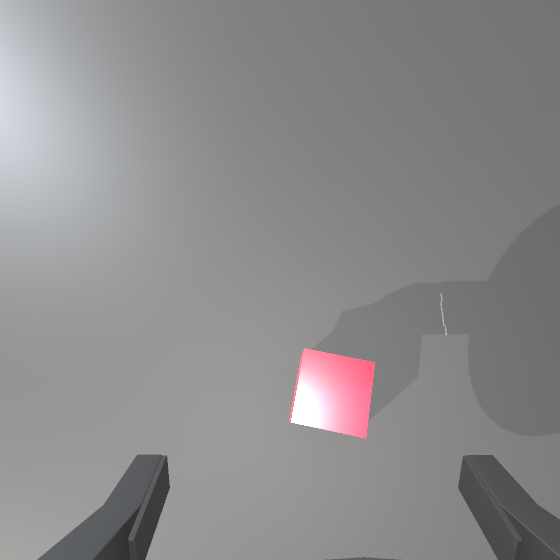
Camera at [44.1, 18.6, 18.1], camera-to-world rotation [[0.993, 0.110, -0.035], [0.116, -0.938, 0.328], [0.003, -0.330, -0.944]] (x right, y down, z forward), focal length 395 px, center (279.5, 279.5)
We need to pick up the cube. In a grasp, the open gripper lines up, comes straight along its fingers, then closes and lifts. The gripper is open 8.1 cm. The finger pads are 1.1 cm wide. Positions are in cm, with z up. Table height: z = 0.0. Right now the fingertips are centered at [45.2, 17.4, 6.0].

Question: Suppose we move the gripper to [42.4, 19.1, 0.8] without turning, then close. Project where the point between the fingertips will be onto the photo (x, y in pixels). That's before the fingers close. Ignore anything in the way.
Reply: [240, 402]

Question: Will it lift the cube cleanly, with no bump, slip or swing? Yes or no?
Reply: No

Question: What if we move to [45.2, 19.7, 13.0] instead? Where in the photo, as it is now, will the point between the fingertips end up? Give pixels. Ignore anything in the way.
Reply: [375, 346]

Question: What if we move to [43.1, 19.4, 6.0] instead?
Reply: [247, 386]

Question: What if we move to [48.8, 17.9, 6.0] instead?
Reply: [442, 466]

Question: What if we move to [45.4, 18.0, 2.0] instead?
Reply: [311, 441]

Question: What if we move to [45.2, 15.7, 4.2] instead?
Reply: [304, 522]
